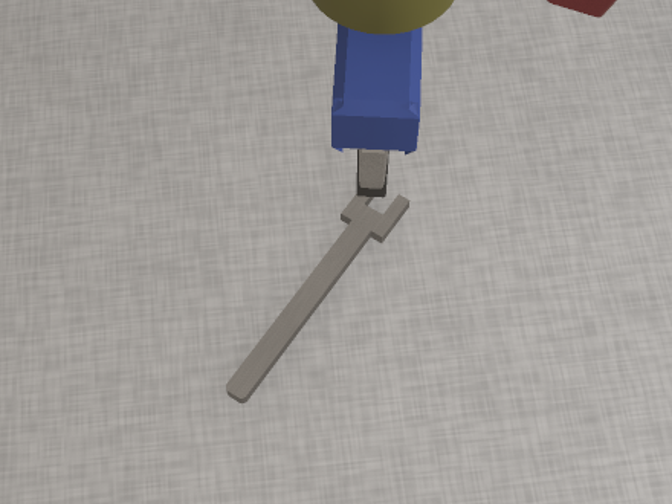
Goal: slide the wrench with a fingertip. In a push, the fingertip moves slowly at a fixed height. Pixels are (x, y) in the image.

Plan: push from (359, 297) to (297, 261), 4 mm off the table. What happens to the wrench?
It slides, and turns counterclockwise by about 20° (seen from above).
